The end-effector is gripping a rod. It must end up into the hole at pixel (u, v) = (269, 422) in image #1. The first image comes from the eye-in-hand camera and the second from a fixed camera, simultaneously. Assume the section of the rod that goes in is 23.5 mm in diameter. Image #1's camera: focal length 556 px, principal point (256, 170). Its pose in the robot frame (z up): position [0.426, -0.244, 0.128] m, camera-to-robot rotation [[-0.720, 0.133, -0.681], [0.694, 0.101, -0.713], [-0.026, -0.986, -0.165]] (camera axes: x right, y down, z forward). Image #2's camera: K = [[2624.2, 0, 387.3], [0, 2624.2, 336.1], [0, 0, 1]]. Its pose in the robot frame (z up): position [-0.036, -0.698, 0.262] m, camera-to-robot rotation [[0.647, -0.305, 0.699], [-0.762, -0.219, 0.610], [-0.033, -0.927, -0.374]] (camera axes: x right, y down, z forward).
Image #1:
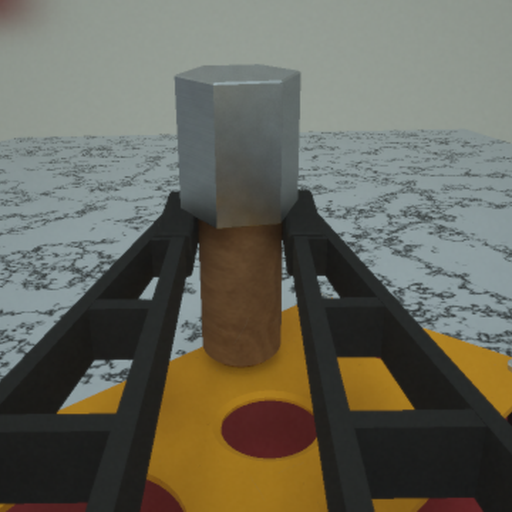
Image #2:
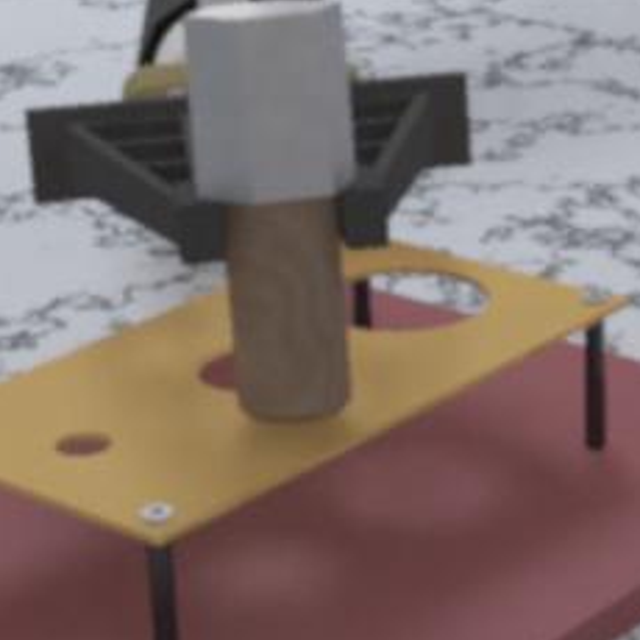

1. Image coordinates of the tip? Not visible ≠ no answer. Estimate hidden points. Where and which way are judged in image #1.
(241, 346)

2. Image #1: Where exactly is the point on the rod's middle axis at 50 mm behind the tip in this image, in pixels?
(240, 190)

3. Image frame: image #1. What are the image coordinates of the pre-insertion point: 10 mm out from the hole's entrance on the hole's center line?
(268, 384)

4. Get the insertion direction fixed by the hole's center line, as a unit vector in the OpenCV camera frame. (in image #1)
[0.03, 0.99, 0.17]

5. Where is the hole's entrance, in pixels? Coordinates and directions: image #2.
(252, 367)

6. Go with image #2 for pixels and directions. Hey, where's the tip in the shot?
(296, 410)

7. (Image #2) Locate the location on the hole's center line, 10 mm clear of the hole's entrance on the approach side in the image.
(249, 324)

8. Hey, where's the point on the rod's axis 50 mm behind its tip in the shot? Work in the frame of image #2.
(275, 168)

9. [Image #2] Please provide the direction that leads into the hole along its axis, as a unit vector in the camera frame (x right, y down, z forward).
[0.03, 0.93, 0.37]

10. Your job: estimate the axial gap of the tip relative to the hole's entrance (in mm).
3.3 mm

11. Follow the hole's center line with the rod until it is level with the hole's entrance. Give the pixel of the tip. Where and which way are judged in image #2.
(296, 425)

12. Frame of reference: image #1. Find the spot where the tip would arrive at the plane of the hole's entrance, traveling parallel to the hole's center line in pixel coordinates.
(242, 356)

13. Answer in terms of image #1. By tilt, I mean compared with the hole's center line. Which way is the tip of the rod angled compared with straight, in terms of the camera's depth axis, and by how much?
Away from the camera, 9°

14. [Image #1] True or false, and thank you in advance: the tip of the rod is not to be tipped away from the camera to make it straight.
True

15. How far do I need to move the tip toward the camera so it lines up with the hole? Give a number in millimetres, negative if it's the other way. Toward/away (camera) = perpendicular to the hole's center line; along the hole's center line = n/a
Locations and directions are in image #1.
33.0

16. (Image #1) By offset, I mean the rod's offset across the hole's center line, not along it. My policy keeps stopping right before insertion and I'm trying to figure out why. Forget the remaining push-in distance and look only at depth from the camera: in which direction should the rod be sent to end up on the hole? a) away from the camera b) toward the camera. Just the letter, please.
b

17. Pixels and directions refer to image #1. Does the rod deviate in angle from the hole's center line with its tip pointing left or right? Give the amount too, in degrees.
Left, 1 deg

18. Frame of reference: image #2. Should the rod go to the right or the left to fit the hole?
It should go to the left.

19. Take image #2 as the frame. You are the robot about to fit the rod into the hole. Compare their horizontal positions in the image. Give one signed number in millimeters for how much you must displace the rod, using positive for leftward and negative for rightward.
+8.7 mm
